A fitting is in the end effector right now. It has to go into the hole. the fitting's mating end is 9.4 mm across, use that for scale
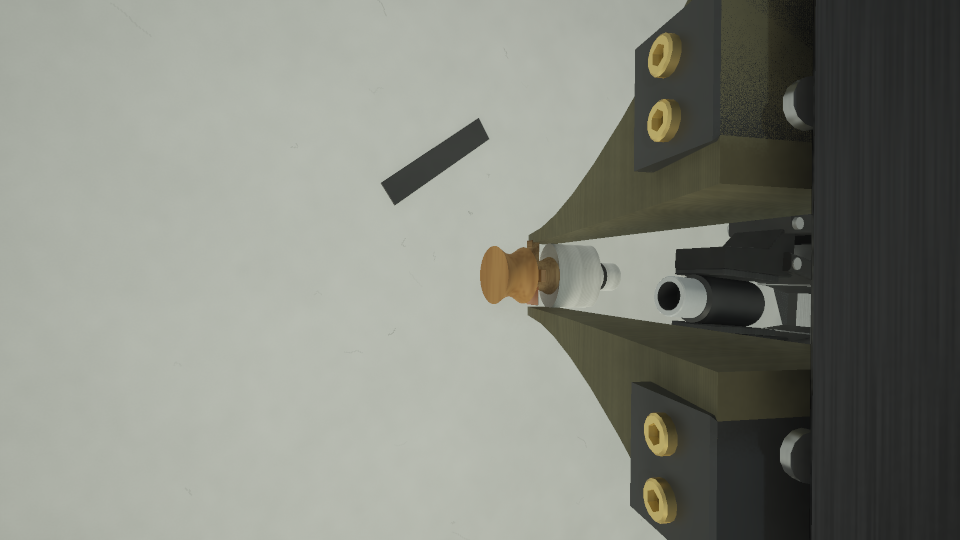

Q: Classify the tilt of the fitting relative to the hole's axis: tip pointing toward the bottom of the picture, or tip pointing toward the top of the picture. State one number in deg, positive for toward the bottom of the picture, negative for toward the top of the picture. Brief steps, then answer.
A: Tip at (611, 276)
30 mm back along its center line: (537, 275)
If it were straight, that would be at (535, 267)
The difference has a component of 7.6 px toward the bottom of the picture
At about 3.23 px/mm, that's 7.6 / 3.23 = 2.4 mm
Its back end leans asin(2.4 / 30) = 5° that way, so its tip points toward the top of the picture
Answer: -5

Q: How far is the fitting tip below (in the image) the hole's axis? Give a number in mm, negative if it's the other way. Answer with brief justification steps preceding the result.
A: Tip at (611, 276), hole at (668, 296)
Gap along the axis ≈ 25.9 mm
Pushed straight in, it lands at (669, 283)
Its miss has a component of 12.7 px toward the top of the picture
Scale that way ≈ 2.79 px/mm
Offset = 12.7 / 2.79 = 4.6 mm
Answer: -4.6

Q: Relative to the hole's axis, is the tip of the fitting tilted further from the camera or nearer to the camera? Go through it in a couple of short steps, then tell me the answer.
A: If it were straight, the fitting would be seen about 50° from end-on
It's seen about 47° from end-on
Its back end leans 50 - 47 = 3° nearer to the camera, so its tip points further from the camera
Answer: further

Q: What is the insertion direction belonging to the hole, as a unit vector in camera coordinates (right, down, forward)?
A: [0.91, 0.10, 0.41]

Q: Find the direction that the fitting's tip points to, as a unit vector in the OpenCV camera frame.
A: [0.89, 0.02, 0.46]
